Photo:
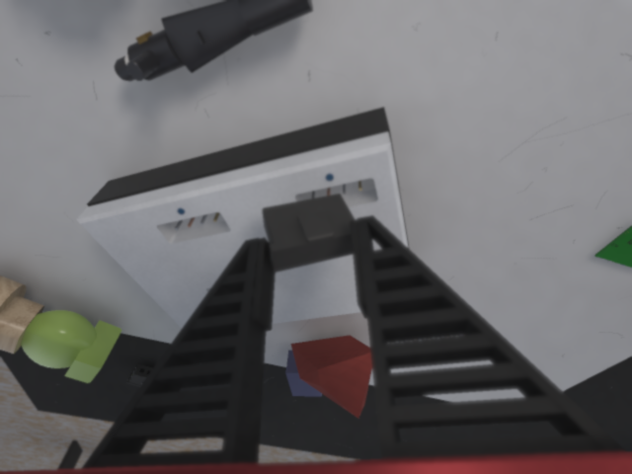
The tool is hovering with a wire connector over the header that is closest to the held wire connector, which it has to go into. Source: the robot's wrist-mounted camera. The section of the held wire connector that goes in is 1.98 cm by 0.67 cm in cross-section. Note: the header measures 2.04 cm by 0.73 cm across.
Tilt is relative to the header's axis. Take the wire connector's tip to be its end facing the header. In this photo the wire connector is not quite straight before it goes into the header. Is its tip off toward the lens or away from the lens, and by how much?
Toward the lens, 4°
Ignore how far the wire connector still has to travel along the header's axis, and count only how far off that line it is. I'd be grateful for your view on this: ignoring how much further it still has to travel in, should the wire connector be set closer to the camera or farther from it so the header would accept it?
closer
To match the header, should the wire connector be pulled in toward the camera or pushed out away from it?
Pulled in
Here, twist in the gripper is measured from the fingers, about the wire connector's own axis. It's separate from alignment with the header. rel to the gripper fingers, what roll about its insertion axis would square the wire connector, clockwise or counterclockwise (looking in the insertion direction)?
counterclockwise
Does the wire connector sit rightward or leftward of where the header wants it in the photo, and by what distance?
Leftward, 8.3 mm
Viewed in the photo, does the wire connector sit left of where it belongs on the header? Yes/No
Yes
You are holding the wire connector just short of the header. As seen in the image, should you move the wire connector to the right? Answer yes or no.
Yes
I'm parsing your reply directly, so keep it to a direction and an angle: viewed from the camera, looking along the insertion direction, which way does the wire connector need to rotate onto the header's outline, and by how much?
counterclockwise 18°
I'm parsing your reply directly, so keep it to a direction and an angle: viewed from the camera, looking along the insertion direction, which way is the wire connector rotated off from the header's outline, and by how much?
clockwise 18°
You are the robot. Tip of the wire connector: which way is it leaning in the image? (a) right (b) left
b
